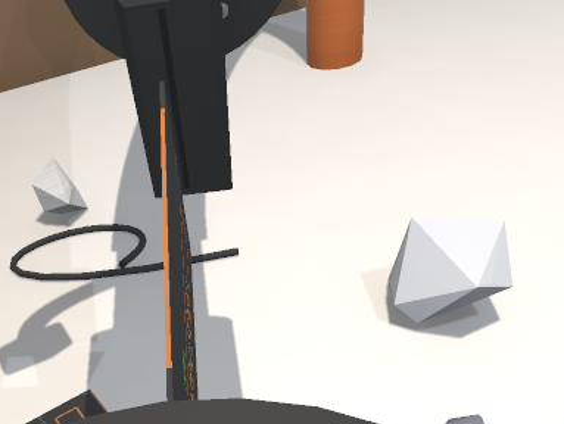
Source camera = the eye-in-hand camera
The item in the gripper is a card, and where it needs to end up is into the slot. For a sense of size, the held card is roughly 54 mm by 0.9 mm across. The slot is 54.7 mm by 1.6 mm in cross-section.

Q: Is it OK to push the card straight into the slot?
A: Yes. It's lined up and straight, so slide it straight in.
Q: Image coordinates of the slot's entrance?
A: [176, 112]
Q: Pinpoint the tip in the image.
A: [177, 178]
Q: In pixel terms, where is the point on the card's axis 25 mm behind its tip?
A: [181, 263]
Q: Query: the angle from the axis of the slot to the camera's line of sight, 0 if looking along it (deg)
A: 40
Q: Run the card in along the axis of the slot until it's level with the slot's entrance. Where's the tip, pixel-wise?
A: [175, 112]
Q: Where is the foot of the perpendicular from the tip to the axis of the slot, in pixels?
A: [178, 177]
